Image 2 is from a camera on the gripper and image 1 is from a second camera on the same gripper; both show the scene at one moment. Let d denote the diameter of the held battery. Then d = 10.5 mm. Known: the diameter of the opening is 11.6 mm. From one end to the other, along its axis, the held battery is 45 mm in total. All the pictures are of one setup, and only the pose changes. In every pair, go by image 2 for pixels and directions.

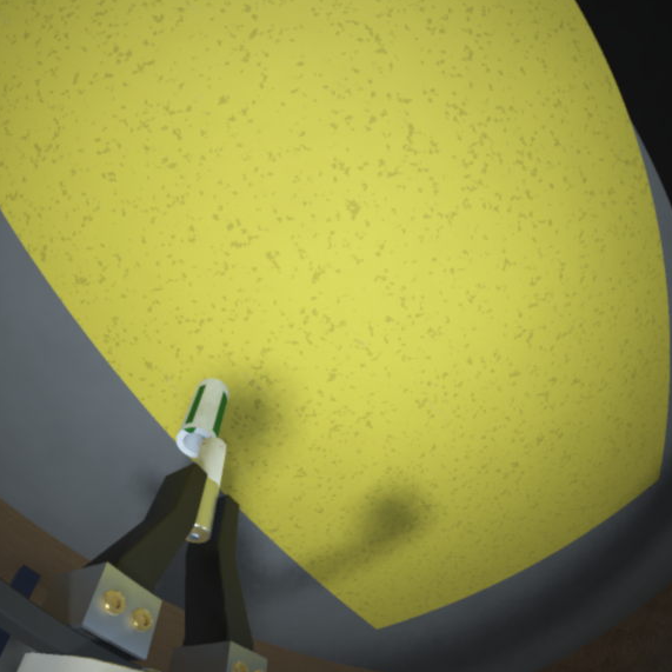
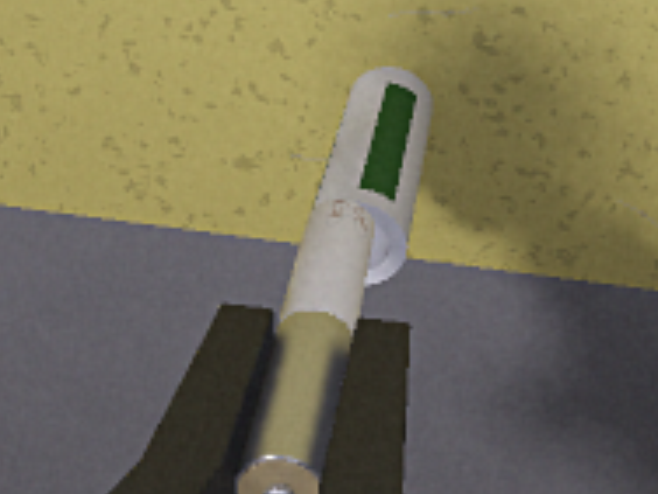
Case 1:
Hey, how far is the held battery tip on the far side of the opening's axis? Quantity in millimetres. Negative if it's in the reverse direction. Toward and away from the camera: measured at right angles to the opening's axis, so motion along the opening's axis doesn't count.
-12.2

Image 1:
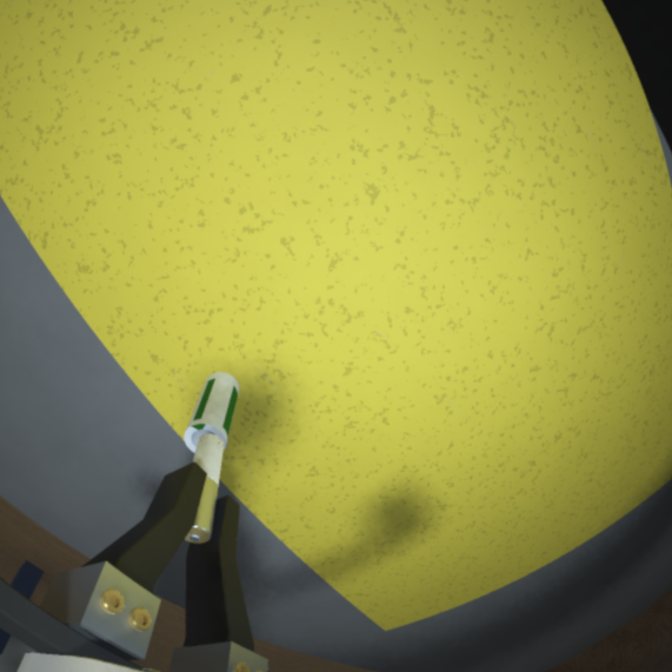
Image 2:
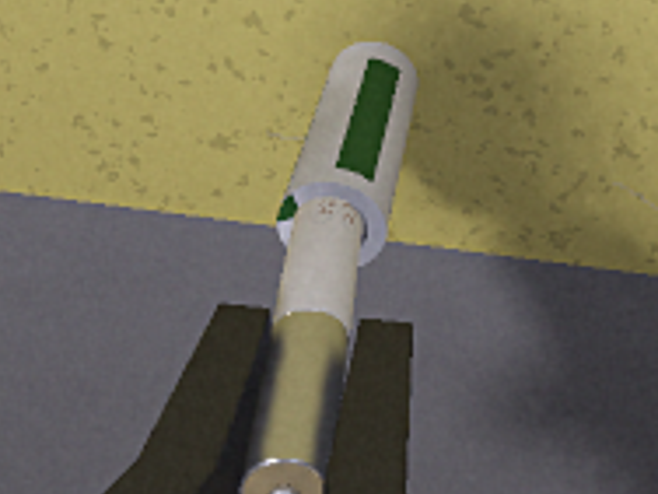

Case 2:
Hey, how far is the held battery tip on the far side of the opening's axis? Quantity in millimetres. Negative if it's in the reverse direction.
-3.8

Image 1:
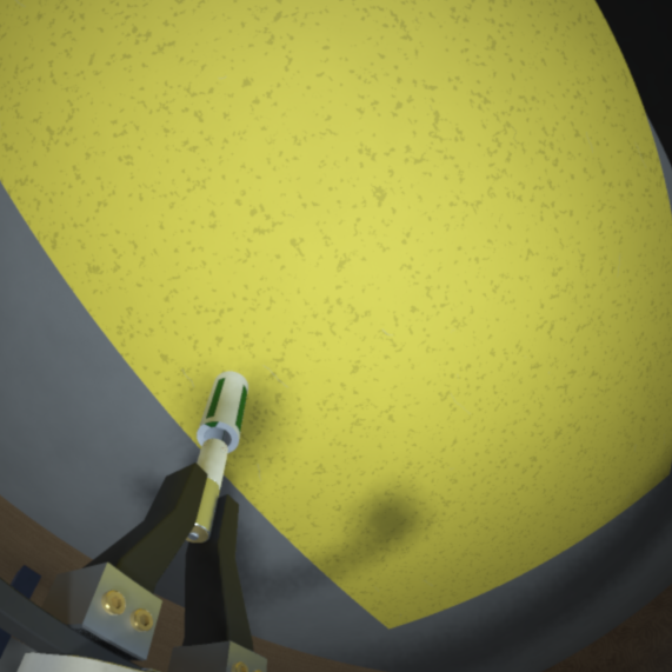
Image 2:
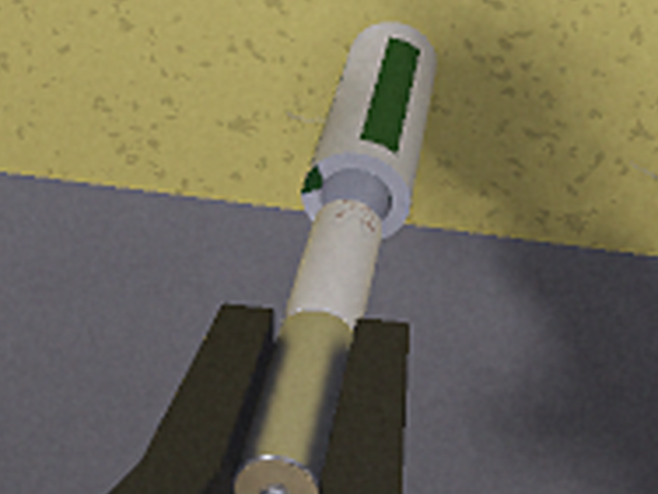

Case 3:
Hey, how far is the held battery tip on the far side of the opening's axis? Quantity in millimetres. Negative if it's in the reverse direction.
0.0

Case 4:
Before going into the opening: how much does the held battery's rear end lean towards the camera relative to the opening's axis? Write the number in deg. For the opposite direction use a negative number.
0.0
